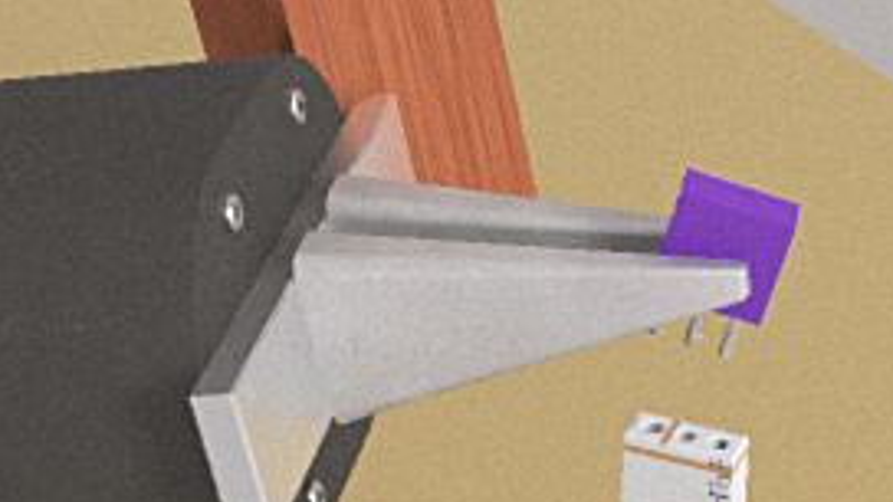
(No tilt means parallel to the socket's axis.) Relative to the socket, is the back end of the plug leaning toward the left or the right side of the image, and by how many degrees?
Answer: Toward the right side, 14 degrees

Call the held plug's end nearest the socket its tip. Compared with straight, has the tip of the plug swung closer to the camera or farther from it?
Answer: farther

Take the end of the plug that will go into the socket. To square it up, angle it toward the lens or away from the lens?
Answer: Toward the lens

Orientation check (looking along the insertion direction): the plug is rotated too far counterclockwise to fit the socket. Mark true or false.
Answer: True

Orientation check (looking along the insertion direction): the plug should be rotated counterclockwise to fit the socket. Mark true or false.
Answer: False

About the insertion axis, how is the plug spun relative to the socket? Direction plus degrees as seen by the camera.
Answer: CCW 14°
